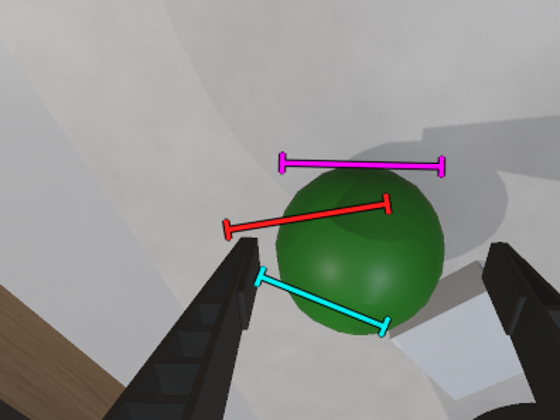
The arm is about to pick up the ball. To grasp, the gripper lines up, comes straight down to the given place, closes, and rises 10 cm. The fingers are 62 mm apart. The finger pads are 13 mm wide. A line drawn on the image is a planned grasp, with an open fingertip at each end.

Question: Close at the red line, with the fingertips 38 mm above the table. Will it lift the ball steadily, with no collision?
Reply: No
